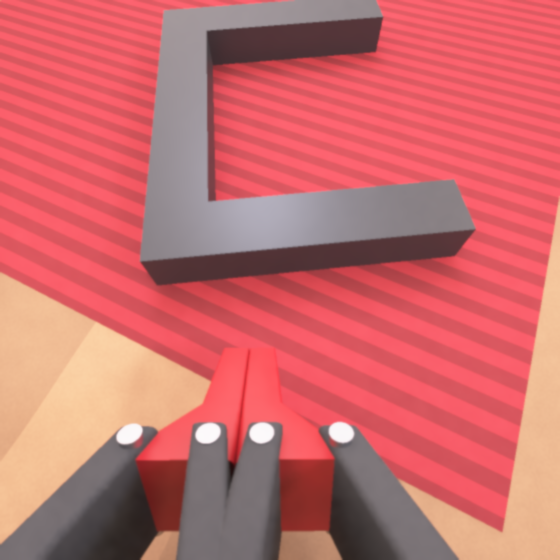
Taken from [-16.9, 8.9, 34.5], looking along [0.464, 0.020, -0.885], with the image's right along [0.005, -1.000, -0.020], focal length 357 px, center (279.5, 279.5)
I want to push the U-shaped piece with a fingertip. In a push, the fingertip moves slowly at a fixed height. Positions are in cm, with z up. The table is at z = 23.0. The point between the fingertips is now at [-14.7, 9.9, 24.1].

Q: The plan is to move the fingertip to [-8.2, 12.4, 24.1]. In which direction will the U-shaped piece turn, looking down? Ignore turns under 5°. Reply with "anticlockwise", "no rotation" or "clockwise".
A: clockwise

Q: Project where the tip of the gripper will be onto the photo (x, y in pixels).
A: [192, 201]

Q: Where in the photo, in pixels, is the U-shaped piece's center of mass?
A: [252, 115]

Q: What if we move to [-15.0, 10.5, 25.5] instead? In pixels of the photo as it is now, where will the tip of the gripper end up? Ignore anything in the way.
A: [224, 381]

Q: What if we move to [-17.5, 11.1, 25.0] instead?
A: [190, 497]

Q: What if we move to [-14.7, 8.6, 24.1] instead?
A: [298, 380]
